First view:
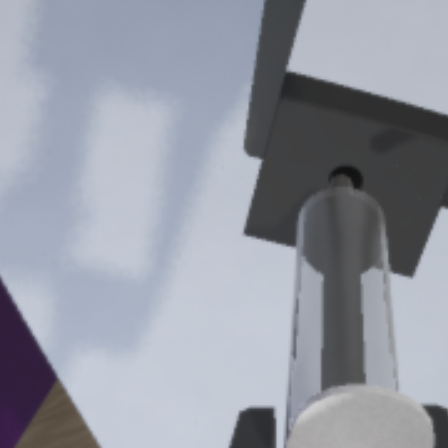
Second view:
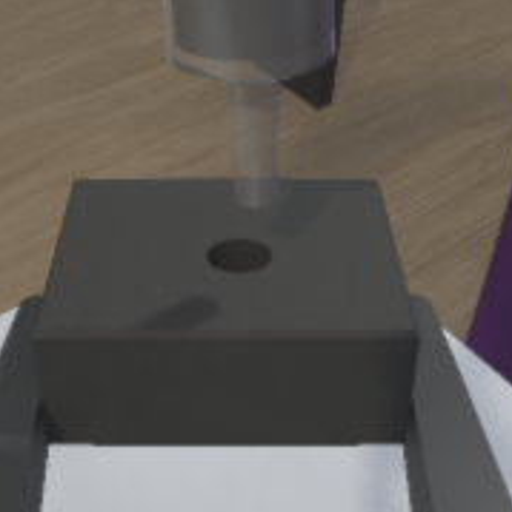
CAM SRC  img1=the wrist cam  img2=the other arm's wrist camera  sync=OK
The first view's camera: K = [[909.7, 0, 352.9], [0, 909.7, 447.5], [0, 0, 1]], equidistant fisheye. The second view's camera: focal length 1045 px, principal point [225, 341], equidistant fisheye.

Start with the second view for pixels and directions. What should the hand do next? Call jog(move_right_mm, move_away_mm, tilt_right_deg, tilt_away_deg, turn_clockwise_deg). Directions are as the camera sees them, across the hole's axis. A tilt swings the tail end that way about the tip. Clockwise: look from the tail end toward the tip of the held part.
jog(-1.9, 3.9, 3, 1, 0)
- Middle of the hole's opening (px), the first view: [346, 180]
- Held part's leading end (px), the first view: [341, 184]
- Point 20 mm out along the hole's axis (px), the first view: [342, 223]
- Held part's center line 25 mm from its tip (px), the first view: [341, 242]
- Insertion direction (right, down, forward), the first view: [0.03, -0.69, 0.72]
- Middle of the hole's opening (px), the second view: [239, 255]
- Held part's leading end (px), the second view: [256, 198]
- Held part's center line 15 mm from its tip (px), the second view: [251, 75]
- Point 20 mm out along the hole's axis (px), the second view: [240, 103]
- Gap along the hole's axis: 10 mm
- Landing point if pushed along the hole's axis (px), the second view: [255, 272]
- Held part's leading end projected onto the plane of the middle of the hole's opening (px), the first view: [343, 164]
